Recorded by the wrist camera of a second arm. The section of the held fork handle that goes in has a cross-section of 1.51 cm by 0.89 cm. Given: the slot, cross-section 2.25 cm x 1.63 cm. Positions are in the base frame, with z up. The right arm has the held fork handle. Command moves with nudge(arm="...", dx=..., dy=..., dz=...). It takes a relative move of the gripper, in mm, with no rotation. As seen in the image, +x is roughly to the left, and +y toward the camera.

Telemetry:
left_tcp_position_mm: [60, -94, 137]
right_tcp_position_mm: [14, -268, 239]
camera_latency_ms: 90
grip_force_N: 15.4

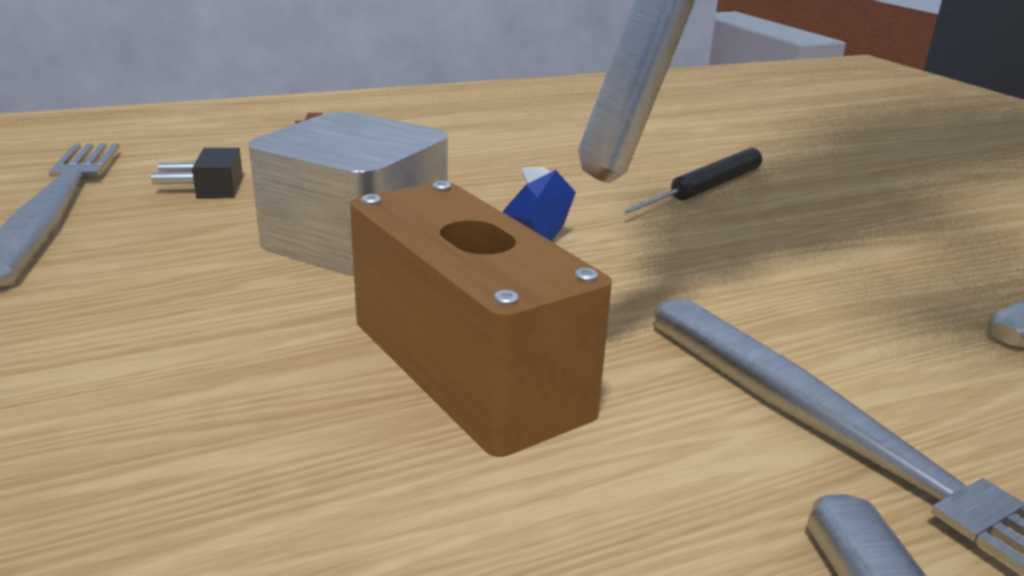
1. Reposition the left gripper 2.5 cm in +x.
nudge(arm="left", dx=25, dy=0, dz=0)
